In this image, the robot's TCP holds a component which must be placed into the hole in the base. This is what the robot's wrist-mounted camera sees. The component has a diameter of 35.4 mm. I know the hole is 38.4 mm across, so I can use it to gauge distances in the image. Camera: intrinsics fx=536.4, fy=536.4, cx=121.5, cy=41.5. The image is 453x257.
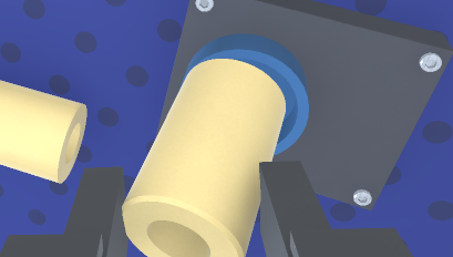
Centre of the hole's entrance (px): (241, 107)
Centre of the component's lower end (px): (233, 98)
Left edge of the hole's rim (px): (188, 97)
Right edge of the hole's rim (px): (297, 117)
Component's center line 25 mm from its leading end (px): (212, 152)
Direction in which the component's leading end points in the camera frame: [0.40, -0.60, 0.69]
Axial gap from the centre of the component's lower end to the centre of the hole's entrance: 5.3 mm
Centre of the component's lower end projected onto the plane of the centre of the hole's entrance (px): (234, 91)
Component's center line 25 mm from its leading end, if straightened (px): (226, 139)
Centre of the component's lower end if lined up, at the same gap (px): (240, 115)
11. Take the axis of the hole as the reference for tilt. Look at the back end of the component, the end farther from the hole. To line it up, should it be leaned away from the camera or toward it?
Toward it
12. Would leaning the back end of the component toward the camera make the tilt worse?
No
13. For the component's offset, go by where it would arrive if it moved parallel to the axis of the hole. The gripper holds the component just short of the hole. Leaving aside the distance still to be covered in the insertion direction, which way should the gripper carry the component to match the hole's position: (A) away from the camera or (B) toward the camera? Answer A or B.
A
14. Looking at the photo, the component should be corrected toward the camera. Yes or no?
No
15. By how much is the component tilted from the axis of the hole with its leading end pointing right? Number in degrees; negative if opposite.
8
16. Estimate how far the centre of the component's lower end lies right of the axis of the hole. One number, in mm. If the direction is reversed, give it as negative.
-3.2
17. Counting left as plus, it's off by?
3.2 mm
